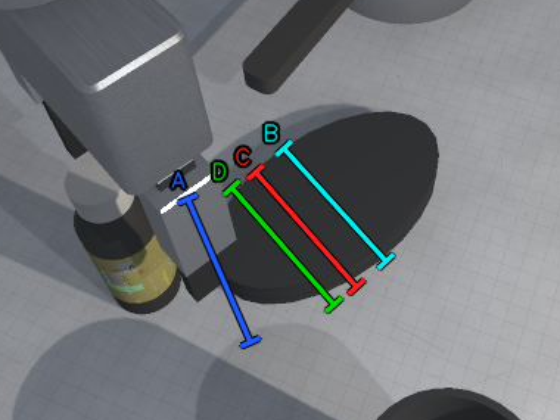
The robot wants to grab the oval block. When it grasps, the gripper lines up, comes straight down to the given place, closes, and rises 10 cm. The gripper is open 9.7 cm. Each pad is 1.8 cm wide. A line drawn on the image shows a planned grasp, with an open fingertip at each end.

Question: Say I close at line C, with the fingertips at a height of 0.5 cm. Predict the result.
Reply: It's held firmly, and lifts cleanly.
